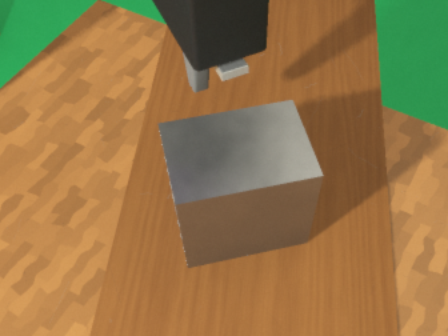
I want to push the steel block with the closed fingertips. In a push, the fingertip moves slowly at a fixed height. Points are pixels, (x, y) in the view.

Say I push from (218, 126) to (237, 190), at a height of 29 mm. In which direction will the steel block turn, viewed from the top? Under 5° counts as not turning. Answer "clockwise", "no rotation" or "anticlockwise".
no rotation
